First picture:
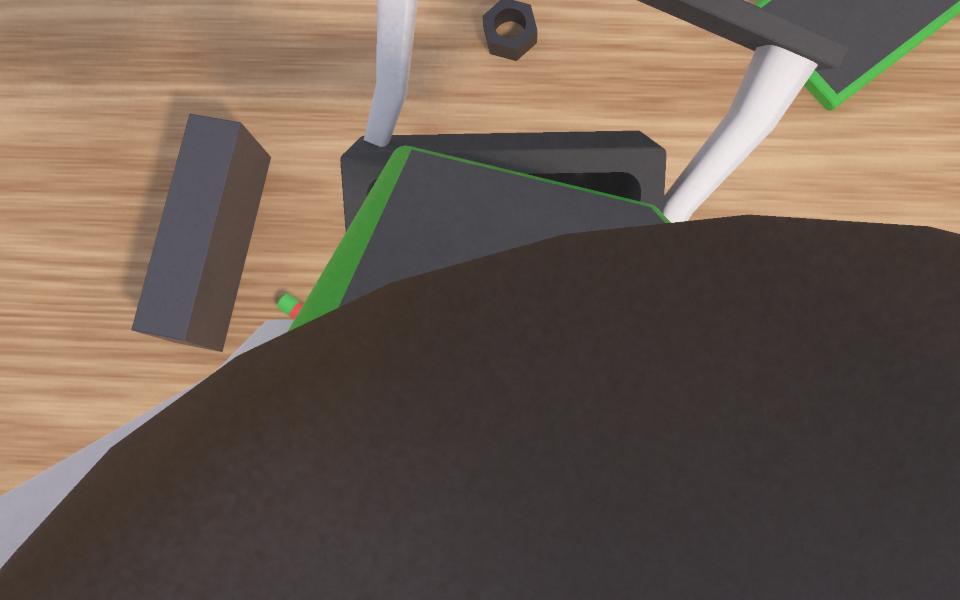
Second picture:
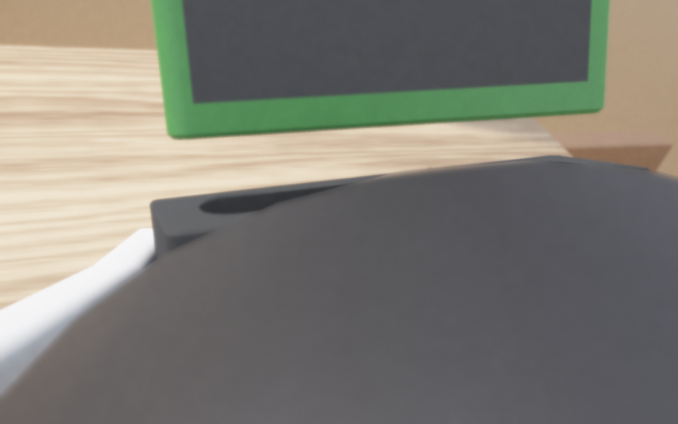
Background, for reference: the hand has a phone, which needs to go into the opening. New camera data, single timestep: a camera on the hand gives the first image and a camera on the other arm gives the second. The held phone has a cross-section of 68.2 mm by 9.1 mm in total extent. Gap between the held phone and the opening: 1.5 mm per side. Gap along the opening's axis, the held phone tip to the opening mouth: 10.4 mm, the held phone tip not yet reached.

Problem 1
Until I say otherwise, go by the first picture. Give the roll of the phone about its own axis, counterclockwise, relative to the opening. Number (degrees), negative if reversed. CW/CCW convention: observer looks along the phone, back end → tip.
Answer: -15
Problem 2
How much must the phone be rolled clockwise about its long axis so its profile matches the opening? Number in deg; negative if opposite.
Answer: -15
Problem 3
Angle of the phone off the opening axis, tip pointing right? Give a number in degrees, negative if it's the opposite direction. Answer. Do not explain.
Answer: -1
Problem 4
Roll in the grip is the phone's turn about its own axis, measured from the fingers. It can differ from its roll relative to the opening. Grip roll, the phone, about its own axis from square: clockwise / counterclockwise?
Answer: clockwise
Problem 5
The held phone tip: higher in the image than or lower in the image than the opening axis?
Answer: higher
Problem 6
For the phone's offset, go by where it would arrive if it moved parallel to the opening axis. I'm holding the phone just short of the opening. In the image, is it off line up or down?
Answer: up
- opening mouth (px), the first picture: (503, 197)
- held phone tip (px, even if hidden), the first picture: (526, 192)
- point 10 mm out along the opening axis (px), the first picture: (504, 205)
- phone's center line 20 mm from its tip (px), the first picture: (532, 210)
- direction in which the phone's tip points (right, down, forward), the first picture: [-0.01, -0.33, 0.94]
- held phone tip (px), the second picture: (392, 124)
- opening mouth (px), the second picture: (413, 183)
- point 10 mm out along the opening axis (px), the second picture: (412, 123)
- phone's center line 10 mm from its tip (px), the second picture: (391, 57)
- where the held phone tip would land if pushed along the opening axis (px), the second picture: (394, 190)
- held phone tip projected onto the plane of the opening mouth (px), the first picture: (524, 184)
